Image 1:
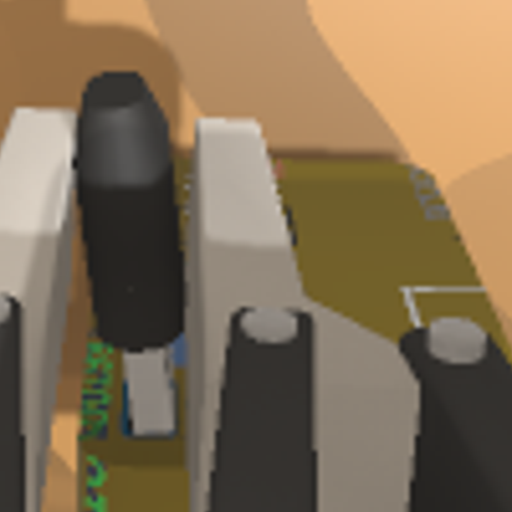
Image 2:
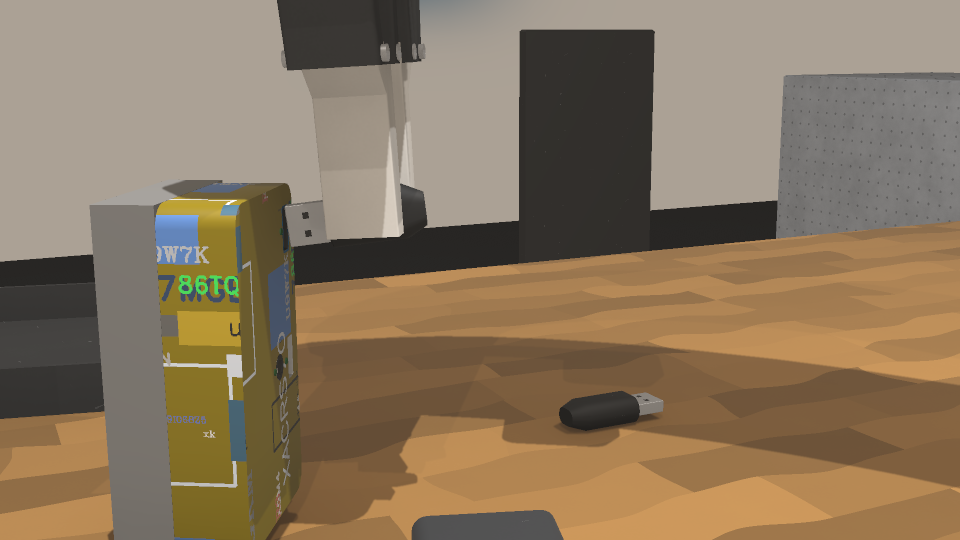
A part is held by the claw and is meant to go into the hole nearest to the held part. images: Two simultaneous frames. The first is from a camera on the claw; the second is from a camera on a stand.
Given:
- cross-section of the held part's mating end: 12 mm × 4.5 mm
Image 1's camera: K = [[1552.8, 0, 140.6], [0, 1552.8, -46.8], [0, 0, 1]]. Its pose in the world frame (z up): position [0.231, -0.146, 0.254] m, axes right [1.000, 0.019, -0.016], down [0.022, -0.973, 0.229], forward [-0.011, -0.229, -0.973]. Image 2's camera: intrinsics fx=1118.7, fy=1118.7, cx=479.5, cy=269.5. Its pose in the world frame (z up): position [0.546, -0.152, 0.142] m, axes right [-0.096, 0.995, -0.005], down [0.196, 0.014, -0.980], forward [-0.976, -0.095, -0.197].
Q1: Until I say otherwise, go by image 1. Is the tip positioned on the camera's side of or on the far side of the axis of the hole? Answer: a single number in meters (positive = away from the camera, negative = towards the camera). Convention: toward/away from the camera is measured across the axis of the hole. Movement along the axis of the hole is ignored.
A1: -0.001

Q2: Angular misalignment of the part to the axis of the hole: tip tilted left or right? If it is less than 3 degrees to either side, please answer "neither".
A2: right

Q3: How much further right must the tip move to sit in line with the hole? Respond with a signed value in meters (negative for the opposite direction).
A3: -0.001

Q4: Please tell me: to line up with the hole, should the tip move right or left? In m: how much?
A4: left, 0.001 m

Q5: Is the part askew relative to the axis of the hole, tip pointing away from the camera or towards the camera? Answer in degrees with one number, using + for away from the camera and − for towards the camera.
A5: +7

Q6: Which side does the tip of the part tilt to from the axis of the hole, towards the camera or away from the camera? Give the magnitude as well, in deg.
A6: away, 7 degrees

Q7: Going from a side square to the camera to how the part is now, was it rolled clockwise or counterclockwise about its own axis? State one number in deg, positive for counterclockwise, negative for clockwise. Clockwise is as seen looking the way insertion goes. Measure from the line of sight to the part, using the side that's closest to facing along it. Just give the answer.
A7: -5

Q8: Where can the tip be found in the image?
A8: (153, 401)

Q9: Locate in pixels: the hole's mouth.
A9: (149, 406)

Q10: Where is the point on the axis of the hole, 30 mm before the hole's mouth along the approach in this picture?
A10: (154, 164)

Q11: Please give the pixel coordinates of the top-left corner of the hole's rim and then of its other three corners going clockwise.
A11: (129, 379), (169, 380), (169, 434), (127, 433)

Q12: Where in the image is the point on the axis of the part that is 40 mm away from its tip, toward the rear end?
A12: (114, 90)

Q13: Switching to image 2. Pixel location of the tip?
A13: (288, 225)

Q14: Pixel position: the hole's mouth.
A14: (285, 228)

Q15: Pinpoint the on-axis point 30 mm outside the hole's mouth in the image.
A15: (387, 229)

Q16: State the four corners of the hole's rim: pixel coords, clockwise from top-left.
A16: (282, 208), (286, 206), (288, 248), (283, 251)

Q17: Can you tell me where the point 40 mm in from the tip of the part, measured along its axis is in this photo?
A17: (425, 208)

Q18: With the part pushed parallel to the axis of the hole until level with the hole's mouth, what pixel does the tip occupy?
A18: (284, 225)

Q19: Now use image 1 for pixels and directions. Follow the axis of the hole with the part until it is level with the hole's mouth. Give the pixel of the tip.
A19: (153, 410)

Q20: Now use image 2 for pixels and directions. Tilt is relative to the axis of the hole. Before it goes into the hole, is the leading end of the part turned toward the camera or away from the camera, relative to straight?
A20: toward

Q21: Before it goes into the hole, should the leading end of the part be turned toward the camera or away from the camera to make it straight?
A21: away
